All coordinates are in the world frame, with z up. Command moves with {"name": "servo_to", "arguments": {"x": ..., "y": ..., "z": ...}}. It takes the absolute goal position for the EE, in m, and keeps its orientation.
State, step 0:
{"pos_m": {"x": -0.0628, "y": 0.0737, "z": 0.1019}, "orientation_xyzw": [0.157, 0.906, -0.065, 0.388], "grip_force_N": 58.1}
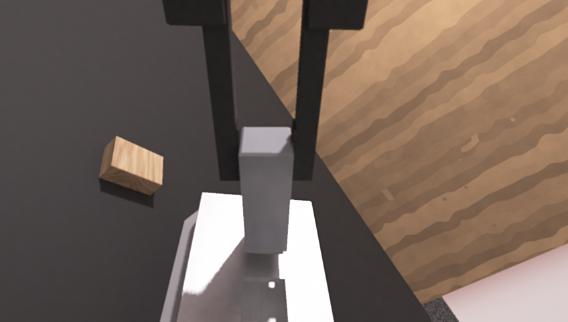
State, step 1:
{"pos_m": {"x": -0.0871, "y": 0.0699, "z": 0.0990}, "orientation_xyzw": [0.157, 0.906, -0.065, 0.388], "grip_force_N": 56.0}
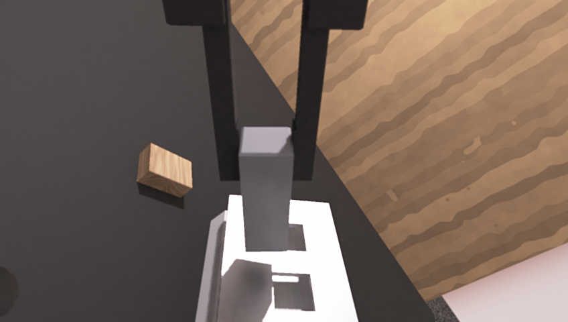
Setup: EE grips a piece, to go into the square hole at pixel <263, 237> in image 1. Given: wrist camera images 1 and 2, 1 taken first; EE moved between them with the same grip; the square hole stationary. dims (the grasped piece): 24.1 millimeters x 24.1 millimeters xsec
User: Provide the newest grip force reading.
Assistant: 56.0 N
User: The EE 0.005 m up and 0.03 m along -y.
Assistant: {"name": "servo_to", "arguments": {"x": -0.0871, "y": 0.0399, "z": 0.1040}}
